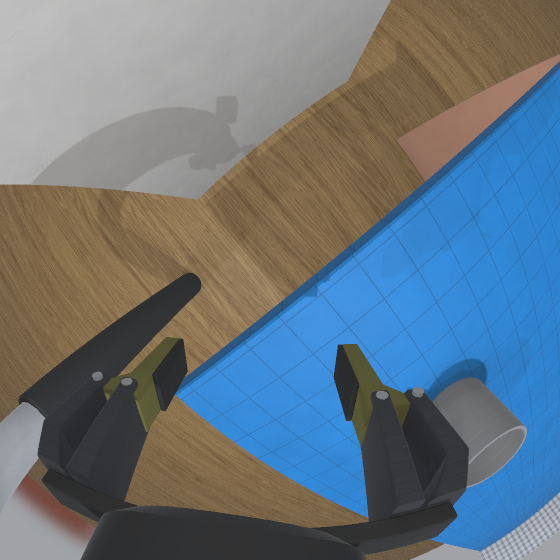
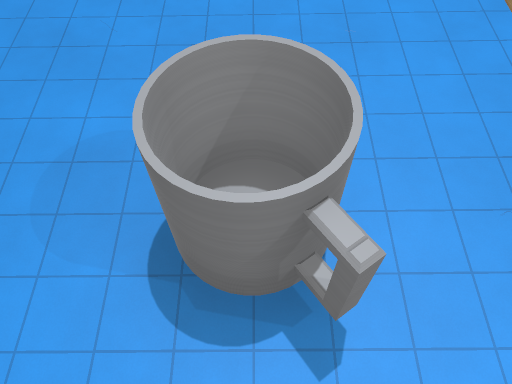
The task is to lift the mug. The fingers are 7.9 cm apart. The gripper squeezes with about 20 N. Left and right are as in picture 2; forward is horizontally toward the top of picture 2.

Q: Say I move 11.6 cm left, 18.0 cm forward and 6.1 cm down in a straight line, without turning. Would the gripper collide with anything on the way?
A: No.
